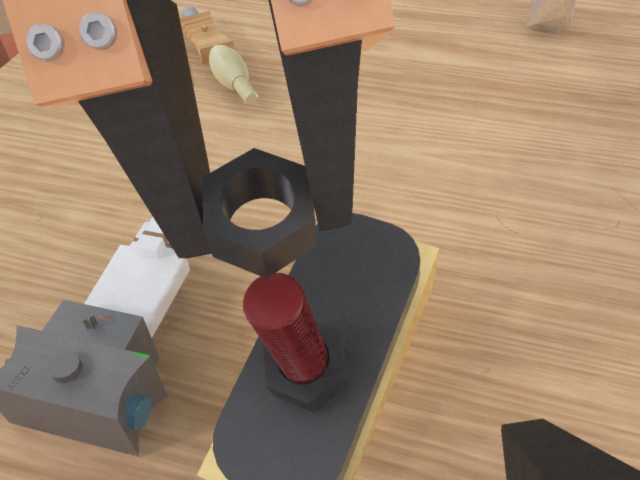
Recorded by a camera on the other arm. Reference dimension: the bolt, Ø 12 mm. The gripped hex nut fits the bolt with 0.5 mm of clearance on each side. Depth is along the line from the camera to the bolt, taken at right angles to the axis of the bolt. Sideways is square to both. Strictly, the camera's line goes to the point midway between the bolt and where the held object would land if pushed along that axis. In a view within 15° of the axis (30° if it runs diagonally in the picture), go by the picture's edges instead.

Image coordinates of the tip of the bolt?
(272, 299)
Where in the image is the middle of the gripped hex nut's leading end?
(262, 227)
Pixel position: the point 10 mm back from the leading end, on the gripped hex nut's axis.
(257, 198)
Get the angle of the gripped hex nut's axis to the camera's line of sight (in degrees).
31°
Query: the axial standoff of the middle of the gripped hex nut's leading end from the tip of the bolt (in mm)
5 mm
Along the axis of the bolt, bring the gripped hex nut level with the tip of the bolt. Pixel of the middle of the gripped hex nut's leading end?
(268, 239)
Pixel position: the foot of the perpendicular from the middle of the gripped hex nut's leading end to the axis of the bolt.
(267, 288)
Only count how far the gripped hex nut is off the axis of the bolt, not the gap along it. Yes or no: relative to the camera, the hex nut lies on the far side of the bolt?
Yes
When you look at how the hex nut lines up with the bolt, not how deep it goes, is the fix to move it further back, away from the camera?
No
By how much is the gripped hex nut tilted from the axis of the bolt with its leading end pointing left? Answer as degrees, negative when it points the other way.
7
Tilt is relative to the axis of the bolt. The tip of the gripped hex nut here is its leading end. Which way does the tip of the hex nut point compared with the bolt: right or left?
Left
